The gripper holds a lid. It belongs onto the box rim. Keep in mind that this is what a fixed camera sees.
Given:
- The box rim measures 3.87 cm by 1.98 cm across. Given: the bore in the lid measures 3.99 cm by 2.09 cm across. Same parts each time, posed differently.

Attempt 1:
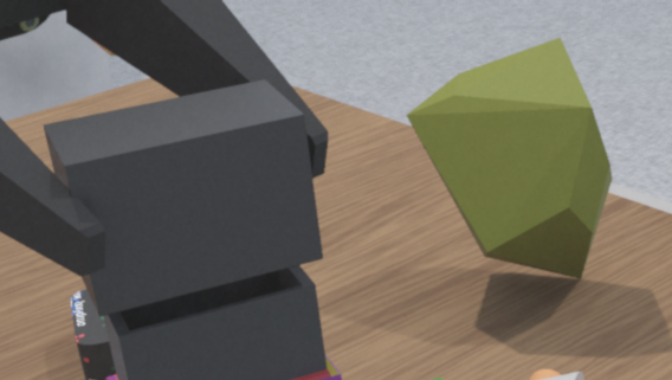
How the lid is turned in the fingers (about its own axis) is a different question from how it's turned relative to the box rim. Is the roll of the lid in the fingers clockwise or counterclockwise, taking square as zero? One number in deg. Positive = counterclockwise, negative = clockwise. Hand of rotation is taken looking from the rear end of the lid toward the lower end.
-21

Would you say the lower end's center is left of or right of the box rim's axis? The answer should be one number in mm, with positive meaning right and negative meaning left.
-0.5

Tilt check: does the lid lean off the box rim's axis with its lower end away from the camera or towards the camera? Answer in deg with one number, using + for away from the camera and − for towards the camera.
0

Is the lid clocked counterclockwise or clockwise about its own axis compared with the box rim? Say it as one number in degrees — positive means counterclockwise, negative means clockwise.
0

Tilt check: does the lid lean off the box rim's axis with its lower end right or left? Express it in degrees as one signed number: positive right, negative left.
0

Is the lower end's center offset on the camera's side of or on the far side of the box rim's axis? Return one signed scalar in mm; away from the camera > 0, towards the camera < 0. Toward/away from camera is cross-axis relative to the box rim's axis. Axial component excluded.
-0.2

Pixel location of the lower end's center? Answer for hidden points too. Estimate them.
(198, 263)

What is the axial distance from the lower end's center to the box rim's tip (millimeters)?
5.9 mm

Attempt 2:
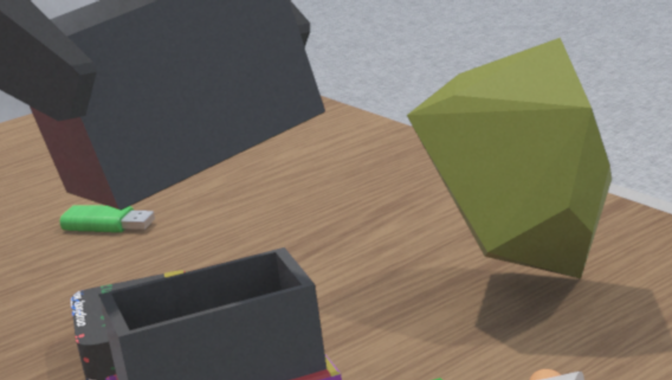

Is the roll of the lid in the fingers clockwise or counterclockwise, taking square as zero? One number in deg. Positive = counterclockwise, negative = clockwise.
-19

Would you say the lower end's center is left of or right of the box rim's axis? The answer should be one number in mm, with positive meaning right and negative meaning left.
2.9

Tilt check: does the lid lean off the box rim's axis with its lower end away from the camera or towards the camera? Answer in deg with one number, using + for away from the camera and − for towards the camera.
-5

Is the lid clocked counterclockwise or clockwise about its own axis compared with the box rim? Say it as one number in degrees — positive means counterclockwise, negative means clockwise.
14

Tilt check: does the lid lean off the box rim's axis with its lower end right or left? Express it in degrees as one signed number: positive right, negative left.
10

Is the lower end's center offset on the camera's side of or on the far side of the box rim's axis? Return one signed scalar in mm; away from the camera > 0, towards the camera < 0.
-5.5

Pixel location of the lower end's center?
(197, 153)

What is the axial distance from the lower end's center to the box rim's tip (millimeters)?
30.4 mm

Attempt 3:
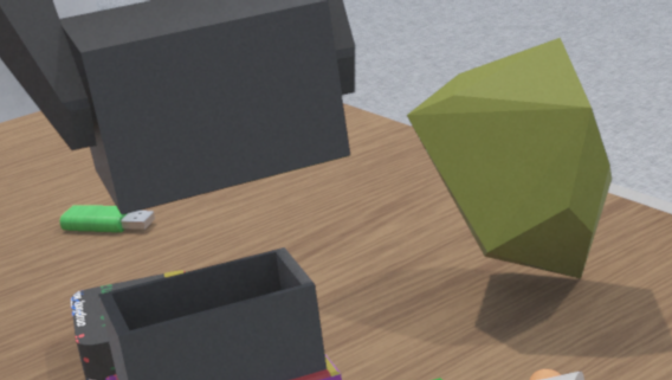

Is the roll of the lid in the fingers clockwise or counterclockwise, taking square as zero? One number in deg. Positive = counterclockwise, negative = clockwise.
1

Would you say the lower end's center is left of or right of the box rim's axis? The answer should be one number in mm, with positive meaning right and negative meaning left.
7.1

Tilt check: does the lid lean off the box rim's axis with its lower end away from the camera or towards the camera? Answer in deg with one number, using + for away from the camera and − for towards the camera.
0

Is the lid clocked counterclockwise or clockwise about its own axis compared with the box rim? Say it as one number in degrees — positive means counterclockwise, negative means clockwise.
0

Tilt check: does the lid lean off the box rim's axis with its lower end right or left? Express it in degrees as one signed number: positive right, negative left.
2

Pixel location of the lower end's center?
(222, 164)

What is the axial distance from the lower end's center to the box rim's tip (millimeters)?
26.0 mm

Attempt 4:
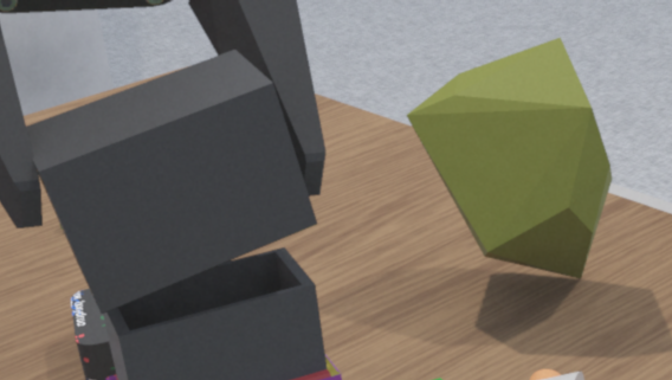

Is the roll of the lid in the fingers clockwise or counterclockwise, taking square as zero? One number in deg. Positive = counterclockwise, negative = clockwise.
0

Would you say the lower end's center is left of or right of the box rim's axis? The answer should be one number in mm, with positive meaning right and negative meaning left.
-0.4

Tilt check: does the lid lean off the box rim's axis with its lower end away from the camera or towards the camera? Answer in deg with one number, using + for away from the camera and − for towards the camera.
2

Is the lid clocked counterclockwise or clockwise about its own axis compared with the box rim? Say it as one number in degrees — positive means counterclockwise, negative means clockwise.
0

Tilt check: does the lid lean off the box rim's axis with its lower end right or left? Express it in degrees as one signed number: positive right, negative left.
9

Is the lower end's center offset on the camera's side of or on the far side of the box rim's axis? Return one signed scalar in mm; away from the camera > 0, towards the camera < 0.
0.0

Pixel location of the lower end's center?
(196, 244)

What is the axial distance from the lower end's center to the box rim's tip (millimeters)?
9.9 mm

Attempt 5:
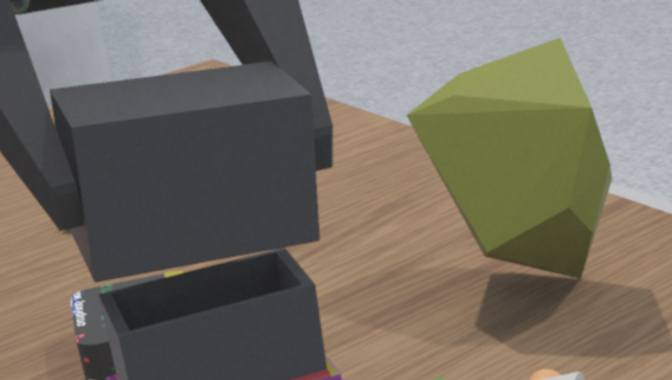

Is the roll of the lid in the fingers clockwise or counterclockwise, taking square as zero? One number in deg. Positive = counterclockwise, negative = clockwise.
0

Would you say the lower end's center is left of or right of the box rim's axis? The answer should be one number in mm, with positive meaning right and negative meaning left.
-0.3

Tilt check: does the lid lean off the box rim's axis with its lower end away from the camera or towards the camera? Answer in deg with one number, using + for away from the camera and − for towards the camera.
-1

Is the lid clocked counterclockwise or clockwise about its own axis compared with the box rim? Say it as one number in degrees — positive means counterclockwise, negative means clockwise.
0

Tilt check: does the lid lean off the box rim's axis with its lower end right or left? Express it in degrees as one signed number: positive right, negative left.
-4

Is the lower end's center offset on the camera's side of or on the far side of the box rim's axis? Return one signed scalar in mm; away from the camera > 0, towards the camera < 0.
2.7

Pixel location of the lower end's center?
(195, 238)

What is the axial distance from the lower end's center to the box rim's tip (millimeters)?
10.1 mm
